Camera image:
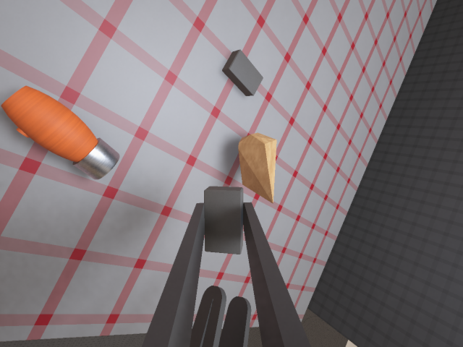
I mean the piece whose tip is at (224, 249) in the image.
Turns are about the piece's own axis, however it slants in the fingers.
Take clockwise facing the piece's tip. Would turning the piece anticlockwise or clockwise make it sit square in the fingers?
Clockwise
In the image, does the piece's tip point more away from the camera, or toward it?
Away
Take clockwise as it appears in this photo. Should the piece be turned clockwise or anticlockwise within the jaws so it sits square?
Anticlockwise
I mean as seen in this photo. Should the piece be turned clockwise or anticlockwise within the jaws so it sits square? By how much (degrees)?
11 deg anticlockwise
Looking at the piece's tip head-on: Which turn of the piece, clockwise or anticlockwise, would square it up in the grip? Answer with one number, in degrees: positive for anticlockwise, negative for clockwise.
-11
